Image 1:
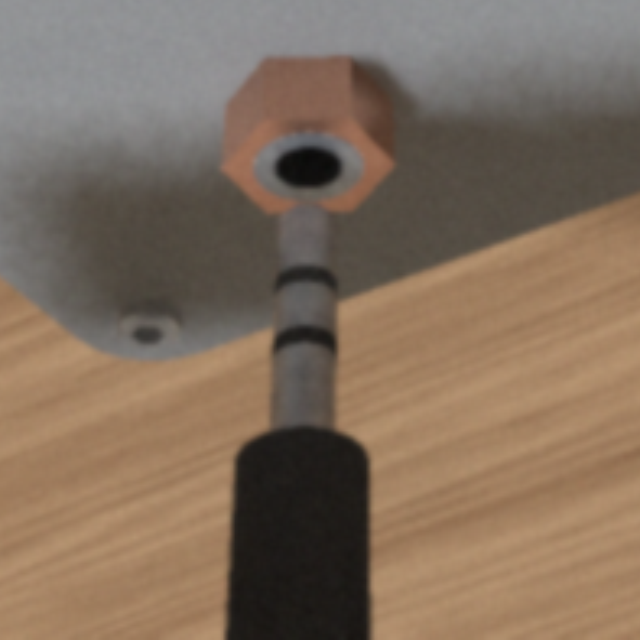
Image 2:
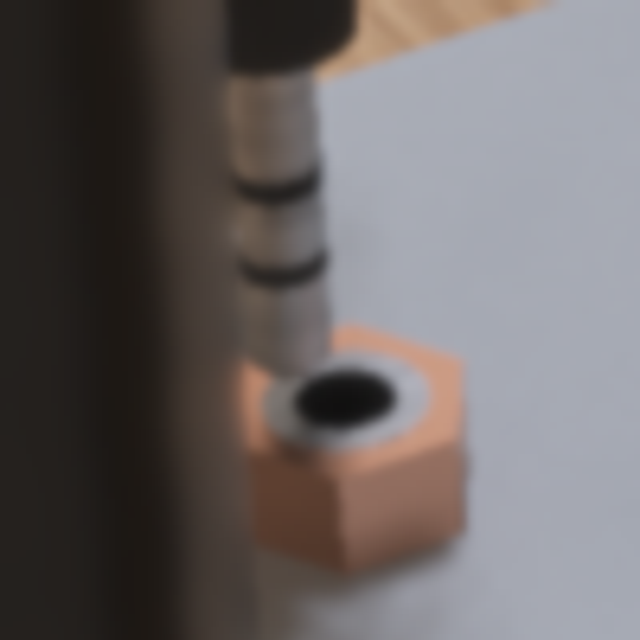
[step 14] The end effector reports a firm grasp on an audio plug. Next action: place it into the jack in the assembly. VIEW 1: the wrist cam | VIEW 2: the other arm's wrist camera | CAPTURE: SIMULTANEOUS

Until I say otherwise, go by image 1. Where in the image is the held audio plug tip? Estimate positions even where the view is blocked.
(307, 215)

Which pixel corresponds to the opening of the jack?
(308, 167)

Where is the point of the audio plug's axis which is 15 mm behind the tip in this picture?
(301, 483)

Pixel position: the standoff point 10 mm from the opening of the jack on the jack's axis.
(306, 333)

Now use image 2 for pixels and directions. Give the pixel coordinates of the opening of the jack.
(345, 400)

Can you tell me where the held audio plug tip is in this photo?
(288, 360)

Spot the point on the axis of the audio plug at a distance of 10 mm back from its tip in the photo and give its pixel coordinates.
(271, 124)

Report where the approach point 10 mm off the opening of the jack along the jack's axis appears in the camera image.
(326, 167)

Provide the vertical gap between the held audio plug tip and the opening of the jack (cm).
0.18

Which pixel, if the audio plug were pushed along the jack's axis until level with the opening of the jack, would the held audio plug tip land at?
(292, 400)

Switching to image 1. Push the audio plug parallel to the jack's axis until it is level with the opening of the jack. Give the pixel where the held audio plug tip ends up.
(308, 188)

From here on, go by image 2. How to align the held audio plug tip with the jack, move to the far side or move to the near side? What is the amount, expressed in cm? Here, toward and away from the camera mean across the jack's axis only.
0.03 cm to the near side

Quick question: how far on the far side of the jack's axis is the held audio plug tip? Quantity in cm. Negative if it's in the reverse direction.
0.03

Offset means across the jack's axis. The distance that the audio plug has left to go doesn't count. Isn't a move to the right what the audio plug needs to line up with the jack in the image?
Yes

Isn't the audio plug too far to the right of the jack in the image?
No

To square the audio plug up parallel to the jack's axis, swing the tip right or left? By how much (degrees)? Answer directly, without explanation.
0.8° right

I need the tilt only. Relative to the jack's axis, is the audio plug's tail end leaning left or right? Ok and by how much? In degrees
0.8° right
